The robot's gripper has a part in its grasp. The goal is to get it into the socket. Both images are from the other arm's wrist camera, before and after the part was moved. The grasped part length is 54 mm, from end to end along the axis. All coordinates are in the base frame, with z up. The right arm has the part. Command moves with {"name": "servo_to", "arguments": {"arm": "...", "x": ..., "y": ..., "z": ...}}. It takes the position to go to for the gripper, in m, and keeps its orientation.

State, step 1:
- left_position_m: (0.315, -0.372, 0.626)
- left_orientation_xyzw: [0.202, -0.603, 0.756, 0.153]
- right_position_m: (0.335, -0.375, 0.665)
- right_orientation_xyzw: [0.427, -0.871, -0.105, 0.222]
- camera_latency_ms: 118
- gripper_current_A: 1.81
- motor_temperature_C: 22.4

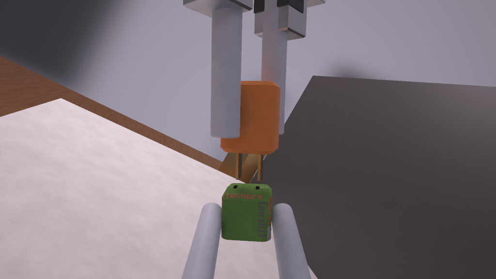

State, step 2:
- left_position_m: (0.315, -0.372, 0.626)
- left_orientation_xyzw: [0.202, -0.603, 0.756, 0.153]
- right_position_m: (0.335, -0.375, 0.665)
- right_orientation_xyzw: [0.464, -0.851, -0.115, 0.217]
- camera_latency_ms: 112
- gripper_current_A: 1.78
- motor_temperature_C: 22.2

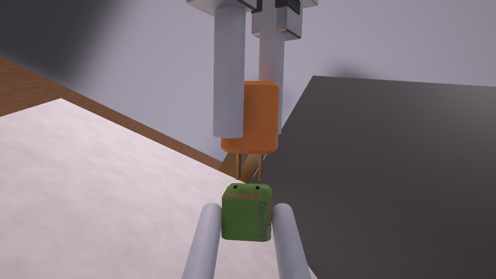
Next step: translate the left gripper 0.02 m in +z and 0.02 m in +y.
{"name": "servo_to", "arguments": {"arm": "left", "x": 0.315, "y": -0.352, "z": 0.646}}
